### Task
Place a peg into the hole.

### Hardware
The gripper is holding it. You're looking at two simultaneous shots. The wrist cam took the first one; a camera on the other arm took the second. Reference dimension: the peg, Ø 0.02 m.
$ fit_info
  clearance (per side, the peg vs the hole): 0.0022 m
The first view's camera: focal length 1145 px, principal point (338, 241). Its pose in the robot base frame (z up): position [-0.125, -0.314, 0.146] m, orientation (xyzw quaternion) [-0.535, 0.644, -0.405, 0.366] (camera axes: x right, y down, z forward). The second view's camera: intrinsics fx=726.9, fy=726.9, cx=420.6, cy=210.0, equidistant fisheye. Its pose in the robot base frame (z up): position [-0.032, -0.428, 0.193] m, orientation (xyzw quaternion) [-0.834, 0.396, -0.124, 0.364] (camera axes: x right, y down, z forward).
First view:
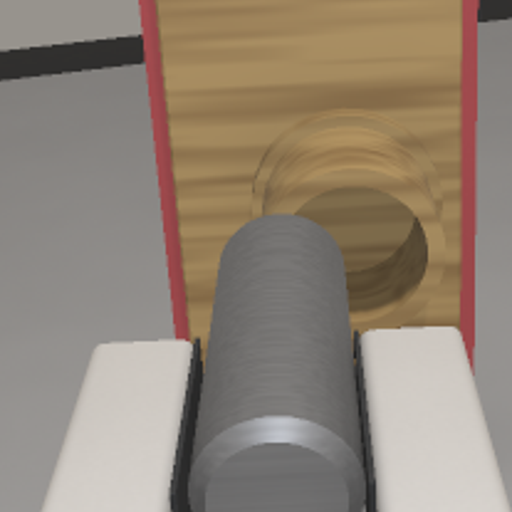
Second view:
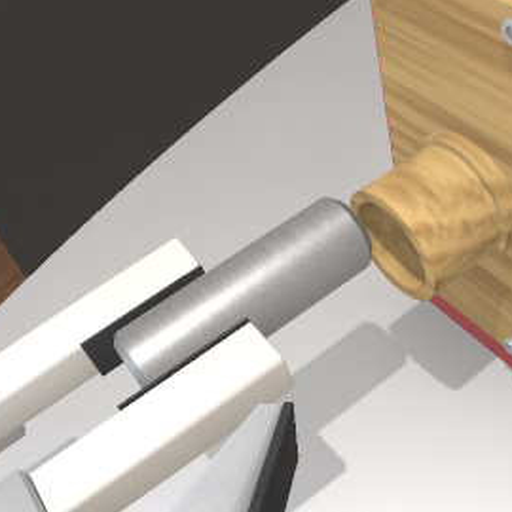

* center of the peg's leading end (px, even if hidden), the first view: (281, 266)
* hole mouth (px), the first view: (353, 256)
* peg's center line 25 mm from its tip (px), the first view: (280, 342)
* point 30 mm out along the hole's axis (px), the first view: (363, 346)
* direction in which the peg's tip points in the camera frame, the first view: [-0.04, -0.40, 0.92]
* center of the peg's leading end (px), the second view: (351, 228)
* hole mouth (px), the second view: (390, 247)
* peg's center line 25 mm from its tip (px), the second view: (266, 285)
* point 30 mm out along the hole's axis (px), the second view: (286, 320)
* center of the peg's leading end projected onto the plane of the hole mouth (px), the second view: (359, 222)
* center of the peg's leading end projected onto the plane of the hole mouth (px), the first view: (282, 259)

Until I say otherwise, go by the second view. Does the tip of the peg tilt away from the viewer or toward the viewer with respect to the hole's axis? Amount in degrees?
0°

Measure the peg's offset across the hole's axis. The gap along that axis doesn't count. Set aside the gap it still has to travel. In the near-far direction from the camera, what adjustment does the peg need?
Move it nearer the camera.

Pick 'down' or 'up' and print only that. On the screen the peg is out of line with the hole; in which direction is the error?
up

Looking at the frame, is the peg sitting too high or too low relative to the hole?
Too high
